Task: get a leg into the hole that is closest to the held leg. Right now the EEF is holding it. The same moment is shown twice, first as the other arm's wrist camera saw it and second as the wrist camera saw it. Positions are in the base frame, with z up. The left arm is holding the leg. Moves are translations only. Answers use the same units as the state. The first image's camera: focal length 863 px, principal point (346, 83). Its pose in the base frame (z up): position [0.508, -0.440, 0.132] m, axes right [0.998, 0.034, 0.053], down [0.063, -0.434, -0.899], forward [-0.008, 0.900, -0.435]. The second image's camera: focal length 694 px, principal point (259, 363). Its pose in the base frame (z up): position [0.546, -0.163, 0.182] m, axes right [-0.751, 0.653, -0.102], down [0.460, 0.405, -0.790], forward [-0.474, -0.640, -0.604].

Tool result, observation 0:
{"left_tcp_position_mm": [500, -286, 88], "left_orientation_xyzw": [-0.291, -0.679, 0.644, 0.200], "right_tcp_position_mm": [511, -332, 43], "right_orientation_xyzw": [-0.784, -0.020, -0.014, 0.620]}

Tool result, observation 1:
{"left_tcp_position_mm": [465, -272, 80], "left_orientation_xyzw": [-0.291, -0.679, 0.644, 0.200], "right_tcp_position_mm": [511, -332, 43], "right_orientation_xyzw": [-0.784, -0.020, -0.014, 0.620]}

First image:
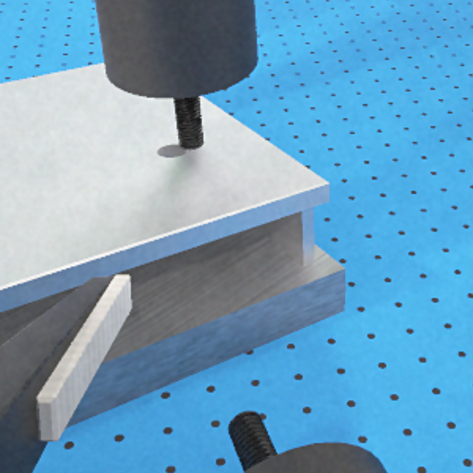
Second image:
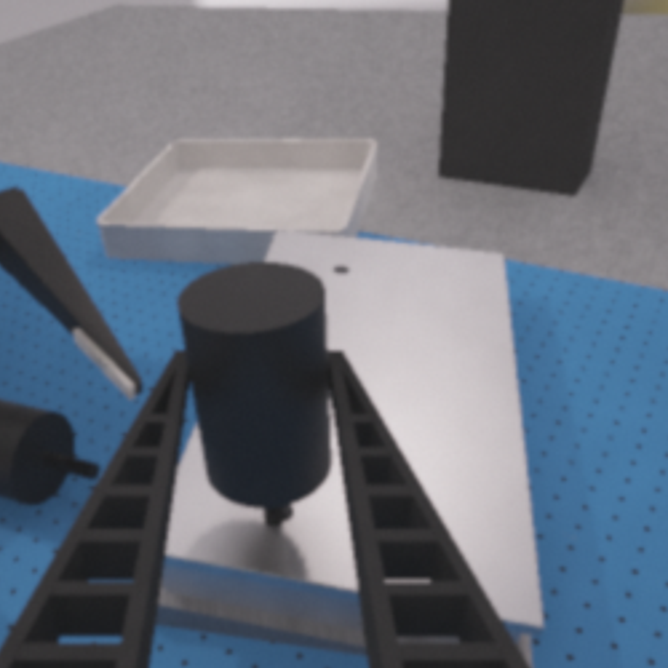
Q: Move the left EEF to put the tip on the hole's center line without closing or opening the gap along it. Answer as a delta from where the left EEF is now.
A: [-4, -2, 0]
